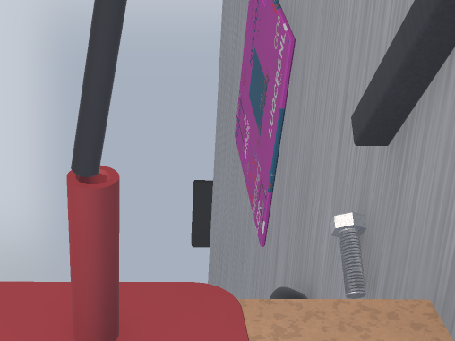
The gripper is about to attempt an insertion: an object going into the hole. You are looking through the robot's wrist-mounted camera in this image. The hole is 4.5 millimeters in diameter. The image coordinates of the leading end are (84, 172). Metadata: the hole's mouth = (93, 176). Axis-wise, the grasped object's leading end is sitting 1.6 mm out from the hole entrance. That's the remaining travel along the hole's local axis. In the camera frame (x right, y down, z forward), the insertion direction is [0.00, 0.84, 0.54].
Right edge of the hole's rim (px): (107, 176)
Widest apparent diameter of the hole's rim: 29 px
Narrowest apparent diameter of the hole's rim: 13 px
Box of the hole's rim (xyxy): [78, 170, 107, 183]
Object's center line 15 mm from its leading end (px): (99, 76)
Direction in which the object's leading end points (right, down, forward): [-0.16, 0.83, 0.53]
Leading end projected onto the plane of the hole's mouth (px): (84, 181)
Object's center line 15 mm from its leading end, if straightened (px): (82, 75)
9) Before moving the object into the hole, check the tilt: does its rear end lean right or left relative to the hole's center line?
Right
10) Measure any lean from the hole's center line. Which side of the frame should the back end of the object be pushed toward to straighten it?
Left
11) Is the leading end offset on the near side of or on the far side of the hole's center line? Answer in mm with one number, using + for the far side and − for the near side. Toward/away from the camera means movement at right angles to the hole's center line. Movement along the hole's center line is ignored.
-2
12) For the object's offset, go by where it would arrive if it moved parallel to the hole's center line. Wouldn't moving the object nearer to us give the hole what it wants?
No
